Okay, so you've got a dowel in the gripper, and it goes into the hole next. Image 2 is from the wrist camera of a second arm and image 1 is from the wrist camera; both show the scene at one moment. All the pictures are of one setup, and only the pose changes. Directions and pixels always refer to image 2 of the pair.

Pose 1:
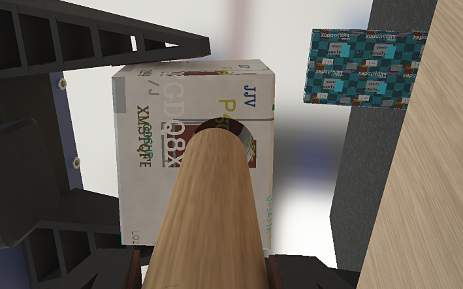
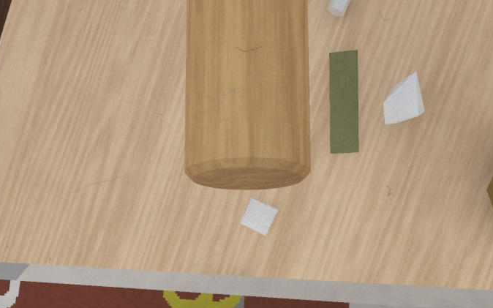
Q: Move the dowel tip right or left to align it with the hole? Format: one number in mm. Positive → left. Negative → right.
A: -2.5
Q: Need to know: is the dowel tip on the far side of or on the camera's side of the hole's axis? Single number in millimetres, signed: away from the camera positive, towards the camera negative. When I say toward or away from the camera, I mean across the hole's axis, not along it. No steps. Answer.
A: -1.5
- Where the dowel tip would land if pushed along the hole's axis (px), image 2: (240, 285)

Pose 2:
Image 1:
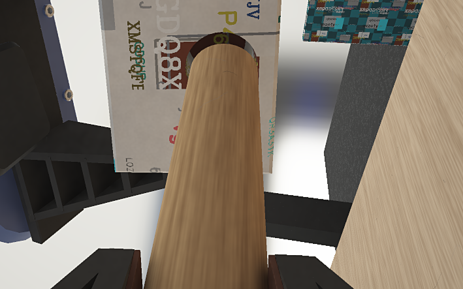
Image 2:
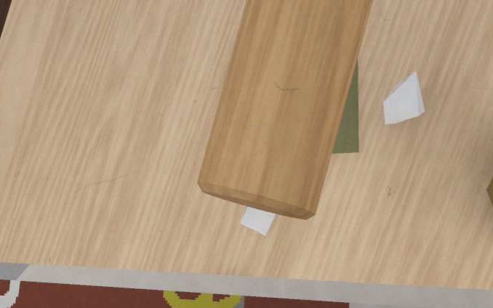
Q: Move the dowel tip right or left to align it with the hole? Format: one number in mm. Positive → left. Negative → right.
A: -1.7
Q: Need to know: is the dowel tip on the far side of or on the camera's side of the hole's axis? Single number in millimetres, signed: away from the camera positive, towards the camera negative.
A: 0.3
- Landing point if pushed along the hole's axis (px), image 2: (249, 286)

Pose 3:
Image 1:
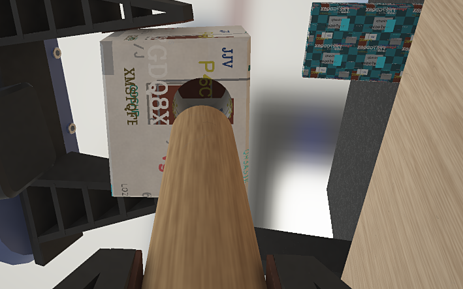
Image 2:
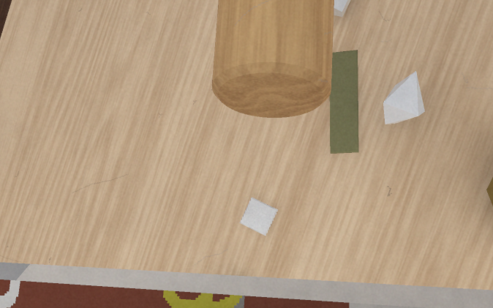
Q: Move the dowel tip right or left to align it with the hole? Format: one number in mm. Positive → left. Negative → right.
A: -0.6
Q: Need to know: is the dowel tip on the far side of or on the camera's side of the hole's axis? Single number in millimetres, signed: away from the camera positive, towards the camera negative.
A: -0.1
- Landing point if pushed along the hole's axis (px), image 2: (259, 287)

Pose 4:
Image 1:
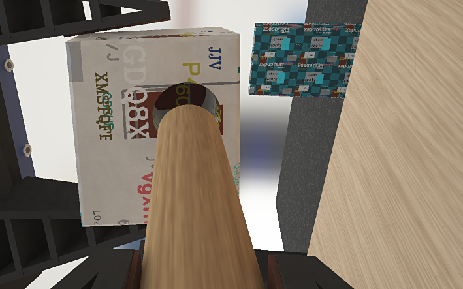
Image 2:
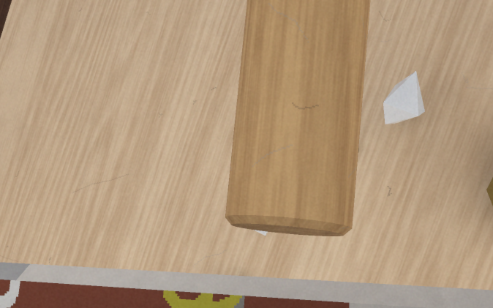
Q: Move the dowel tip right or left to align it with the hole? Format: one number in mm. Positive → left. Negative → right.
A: 1.9
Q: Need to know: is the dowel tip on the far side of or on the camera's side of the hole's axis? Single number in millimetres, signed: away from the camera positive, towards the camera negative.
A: -0.6
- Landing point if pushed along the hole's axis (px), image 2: (284, 288)

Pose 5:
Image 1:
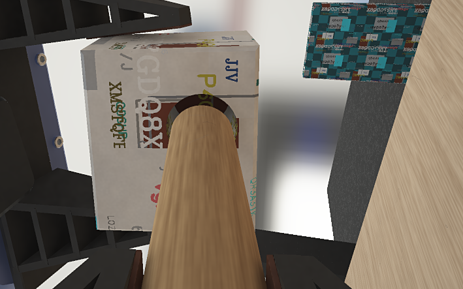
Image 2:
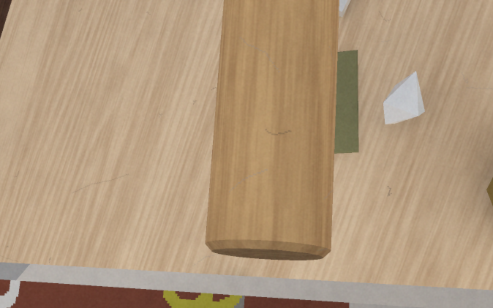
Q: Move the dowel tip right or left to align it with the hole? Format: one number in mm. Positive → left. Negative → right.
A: 0.0
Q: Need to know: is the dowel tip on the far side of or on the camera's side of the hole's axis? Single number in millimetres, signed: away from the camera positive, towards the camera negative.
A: 0.0
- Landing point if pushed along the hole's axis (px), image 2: (265, 287)

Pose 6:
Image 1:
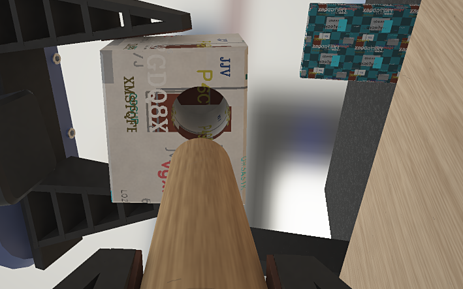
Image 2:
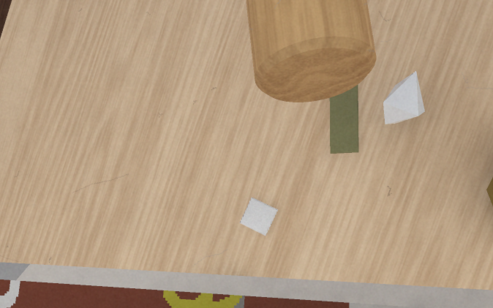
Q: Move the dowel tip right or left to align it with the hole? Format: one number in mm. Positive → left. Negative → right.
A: 4.2
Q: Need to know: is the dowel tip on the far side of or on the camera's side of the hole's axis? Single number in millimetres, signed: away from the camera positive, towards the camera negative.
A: -0.7
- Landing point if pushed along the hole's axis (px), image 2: (306, 290)
